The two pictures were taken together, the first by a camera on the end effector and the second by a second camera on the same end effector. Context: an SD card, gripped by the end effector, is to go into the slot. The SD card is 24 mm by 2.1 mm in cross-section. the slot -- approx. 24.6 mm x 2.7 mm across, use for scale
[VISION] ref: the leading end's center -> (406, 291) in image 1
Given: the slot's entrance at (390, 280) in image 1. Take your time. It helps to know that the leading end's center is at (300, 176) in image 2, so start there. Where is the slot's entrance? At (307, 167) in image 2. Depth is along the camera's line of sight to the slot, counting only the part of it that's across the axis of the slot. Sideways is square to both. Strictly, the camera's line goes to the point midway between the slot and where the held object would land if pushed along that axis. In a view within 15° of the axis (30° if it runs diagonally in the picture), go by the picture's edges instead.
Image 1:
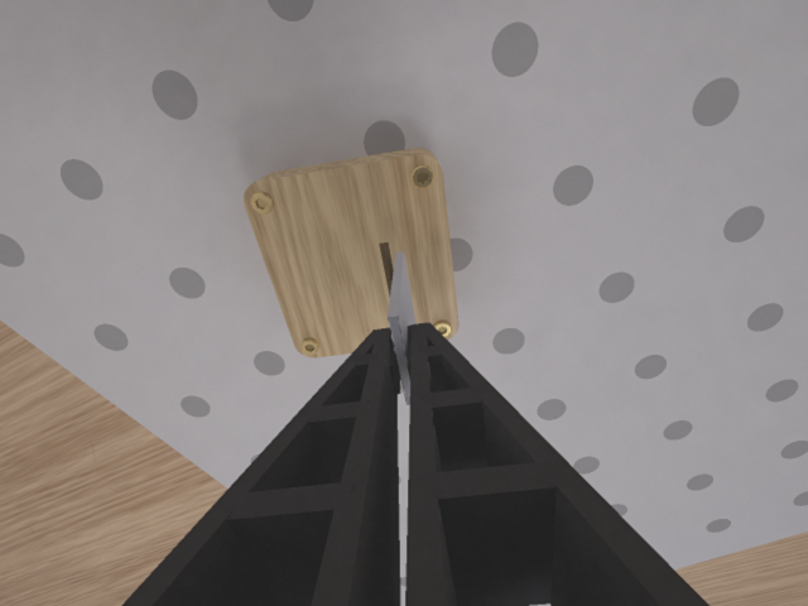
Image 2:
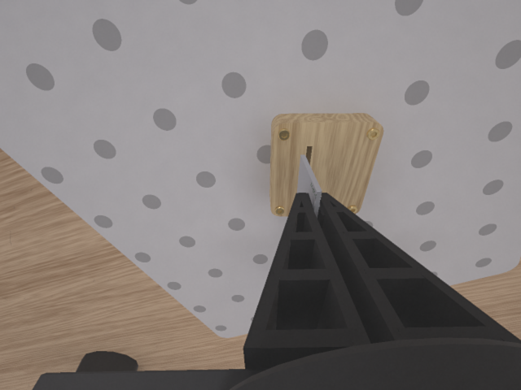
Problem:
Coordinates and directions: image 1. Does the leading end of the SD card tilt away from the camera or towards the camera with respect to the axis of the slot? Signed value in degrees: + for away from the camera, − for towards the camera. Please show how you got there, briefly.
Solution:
If it were straight, the SD card would be seen about 27° from end-on
It's seen about 29° from end-on
Its back end leans 29 - 27 = 2° away from the camera, so its leading end points towards the camera
Final answer: -2

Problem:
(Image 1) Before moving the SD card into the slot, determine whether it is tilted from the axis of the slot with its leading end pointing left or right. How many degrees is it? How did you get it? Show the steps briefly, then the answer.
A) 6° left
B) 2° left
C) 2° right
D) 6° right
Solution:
Leading end at (406, 291)
30 mm back along its center line: (402, 358)
If it were straight, that would be at (407, 355)
The difference has a component of 4.9 px left
At about 4.67 px/mm, that's 4.9 / 4.67 = 1.0 mm
Its back end leans asin(1.0 / 30) = 2° that way, so its leading end points right
Final answer: C

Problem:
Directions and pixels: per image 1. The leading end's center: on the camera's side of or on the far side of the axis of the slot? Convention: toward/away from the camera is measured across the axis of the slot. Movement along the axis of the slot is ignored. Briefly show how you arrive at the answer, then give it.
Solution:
Image 1: leading end at (406, 291), slot at (390, 280)
Image 2: leading end at (300, 176), slot at (307, 167)
Let g be the gap along the axis, d the offset away from image 1's camera, and s the offset to the right in image 1
s ≈ 4.7 mm
In image 1 it looks 2.6 mm out along the axis: 0.43 g + 0.9 d - 0.04 s = 2.6
In image 2 it looks 3.0 mm out along the axis: 0.52 g - 0.72 d - 0.47 s = 3.0
Solving: g = 8.6 mm, d = -1.0 mm
Final answer: Camera's side

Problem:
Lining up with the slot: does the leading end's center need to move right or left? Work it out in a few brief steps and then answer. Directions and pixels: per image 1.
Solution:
Leading end at (406, 291), slot at (390, 280)
Gap along the axis ≈ 8.6 mm
Pushed straight in, it lands at (406, 278)
Its miss has a component of 15.7 px right
Scale that way ≈ 3.31 px/mm
Offset = 15.7 / 3.31 = 4.7 mm
Final answer: Left
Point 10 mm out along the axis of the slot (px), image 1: (389, 296)
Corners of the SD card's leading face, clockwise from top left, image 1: (396, 252), (403, 251), (416, 325), (409, 326)
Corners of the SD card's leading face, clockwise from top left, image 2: (300, 154), (304, 154), (300, 195), (296, 195)
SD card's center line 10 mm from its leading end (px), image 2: (304, 186)
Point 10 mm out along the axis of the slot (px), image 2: (310, 177)
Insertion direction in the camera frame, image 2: [-0.02, -0.58, 0.81]
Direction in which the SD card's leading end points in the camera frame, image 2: [-0.06, -0.56, 0.82]
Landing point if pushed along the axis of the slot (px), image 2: (298, 167)
